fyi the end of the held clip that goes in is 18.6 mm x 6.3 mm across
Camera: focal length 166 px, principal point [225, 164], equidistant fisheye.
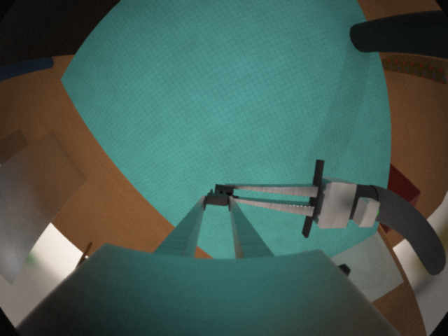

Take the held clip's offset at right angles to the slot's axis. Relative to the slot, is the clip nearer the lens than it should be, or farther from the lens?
Nearer
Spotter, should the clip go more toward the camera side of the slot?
No
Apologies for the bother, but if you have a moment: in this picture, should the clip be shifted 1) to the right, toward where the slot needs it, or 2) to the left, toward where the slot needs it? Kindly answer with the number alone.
1
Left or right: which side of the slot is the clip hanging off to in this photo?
left
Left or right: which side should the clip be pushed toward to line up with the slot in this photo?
right
